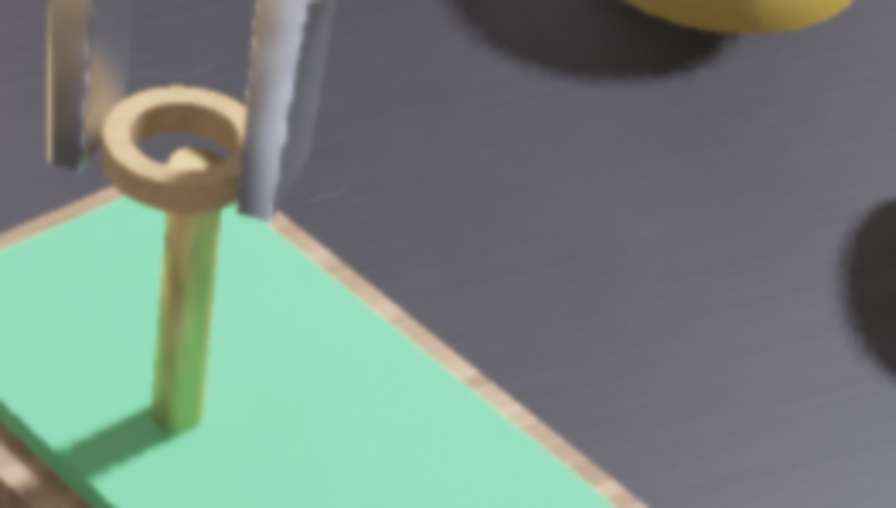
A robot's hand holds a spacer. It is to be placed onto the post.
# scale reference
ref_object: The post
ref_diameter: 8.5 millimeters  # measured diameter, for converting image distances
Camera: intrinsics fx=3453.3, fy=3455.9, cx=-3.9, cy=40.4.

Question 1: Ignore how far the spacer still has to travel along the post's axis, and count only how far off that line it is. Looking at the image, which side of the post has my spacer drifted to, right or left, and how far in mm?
Left, 2 mm
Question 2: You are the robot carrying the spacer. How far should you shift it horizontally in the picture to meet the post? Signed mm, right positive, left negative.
+2 mm
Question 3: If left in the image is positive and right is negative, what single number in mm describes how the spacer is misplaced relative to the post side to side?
+2 mm
